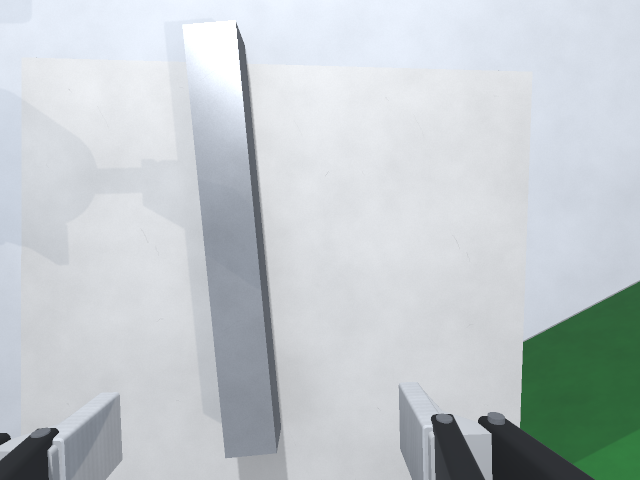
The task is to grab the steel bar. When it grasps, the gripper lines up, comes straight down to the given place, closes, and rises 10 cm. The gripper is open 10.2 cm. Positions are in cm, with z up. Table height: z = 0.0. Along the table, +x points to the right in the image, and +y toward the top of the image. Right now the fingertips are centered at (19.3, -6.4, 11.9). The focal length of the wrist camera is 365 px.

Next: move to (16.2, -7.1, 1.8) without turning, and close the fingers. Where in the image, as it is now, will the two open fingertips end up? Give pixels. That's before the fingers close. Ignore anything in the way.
(156, 353) and (315, 348)

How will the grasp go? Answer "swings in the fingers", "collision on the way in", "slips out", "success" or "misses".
swings in the fingers
